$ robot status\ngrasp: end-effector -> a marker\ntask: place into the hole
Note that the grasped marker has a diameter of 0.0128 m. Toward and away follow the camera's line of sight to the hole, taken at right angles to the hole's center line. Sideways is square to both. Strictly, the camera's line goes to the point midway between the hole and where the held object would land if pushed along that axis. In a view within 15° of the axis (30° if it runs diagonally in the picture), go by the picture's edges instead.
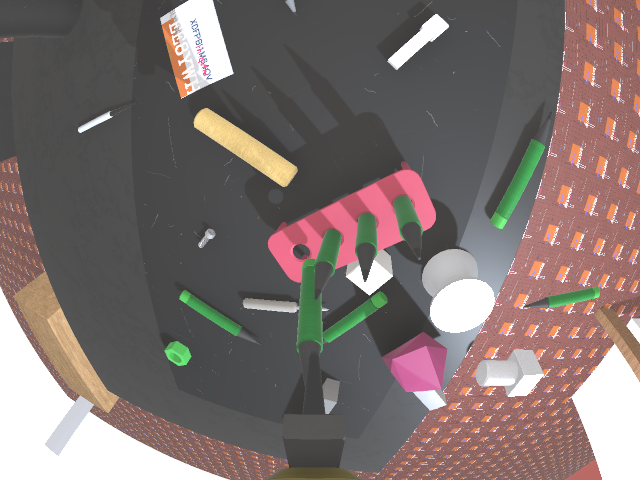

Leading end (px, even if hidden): (311, 265)
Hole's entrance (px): (301, 252)
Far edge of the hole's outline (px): (298, 259)
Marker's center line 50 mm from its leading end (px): (310, 311)
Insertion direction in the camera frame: [0.16, -0.43, 0.89]
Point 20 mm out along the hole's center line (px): (294, 266)
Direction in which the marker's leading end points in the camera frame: [-0.01, -0.43, 0.90]
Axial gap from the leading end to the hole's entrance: 14 mm
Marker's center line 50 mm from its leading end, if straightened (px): (295, 310)
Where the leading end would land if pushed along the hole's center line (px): (314, 256)
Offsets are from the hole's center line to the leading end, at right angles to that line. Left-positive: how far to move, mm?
11 mm
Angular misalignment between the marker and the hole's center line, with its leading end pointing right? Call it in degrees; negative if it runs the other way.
-9
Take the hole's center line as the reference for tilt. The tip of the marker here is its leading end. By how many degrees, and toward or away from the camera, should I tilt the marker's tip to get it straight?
4 degrees, toward the camera.
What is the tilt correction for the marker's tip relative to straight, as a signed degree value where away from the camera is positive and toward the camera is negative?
-4°
